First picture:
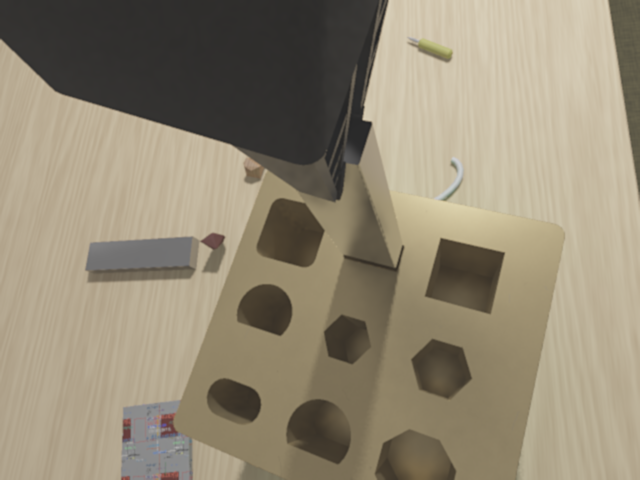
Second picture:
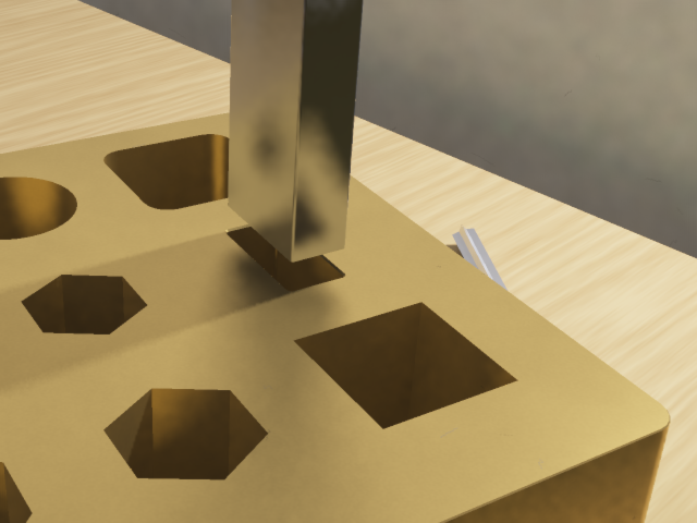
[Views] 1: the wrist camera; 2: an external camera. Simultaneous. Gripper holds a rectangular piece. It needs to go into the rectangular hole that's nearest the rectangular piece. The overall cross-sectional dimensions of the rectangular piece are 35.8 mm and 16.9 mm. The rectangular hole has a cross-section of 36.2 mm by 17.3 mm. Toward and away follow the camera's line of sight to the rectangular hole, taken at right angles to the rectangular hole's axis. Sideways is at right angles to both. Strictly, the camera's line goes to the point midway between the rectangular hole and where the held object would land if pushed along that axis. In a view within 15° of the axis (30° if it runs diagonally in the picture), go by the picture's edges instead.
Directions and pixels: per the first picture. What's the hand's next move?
It's lined up and straight, so push it straight in.
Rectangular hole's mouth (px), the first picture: (373, 251)
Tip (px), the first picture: (371, 248)
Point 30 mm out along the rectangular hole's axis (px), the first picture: (366, 237)
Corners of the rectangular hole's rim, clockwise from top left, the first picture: (350, 233), (404, 245), (396, 271), (343, 257)
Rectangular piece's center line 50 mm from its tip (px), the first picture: (358, 221)
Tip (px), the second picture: (284, 225)
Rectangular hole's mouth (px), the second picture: (283, 252)
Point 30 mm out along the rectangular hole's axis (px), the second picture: (288, 154)
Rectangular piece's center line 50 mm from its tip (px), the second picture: (292, 51)
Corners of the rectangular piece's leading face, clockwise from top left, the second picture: (226, 204), (278, 192), (346, 248), (291, 262)
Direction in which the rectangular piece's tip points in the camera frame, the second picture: [-0.07, 0.87, 0.49]
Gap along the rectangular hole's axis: 0.84 cm
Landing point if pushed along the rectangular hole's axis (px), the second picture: (283, 252)
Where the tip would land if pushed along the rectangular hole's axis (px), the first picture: (373, 251)
